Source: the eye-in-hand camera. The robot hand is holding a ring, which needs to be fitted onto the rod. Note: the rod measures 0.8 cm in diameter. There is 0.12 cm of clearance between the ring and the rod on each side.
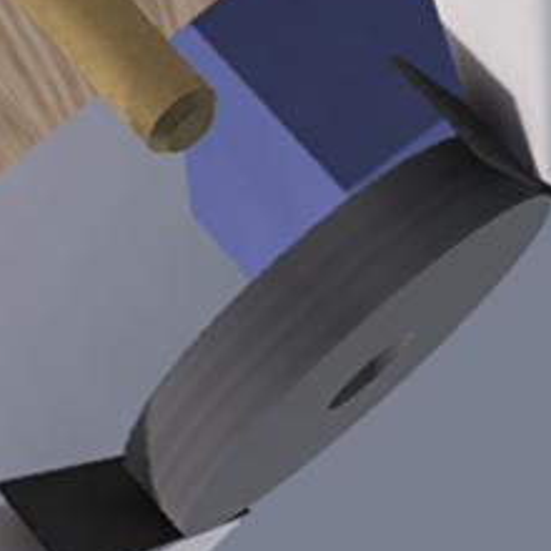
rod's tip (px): (191, 130)
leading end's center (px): (312, 308)
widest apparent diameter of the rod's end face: 59 px
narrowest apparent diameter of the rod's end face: 25 px
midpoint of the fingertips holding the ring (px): (367, 329)
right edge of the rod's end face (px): (213, 110)
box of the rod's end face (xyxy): [168, 108, 214, 152]
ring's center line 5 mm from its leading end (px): (348, 347)
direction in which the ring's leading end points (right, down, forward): [-0.67, -0.73, 0.12]
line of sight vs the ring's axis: 78°
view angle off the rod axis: 66°
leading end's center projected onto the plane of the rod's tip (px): (185, 164)
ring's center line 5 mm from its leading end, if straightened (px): (347, 347)
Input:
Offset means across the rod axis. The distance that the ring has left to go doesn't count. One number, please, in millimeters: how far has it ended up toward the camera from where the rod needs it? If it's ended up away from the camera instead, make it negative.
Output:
-5 mm
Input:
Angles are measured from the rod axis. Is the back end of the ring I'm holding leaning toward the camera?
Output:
No.
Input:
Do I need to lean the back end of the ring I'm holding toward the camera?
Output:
Yes.
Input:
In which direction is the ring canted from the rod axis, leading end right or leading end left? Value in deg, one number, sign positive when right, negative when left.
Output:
-1
